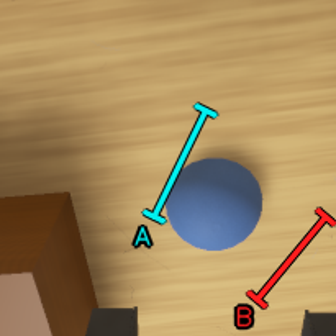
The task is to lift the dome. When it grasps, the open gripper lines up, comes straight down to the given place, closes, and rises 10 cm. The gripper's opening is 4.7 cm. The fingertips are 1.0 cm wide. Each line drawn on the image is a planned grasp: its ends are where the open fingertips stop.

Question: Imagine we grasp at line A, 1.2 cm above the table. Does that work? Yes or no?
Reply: No
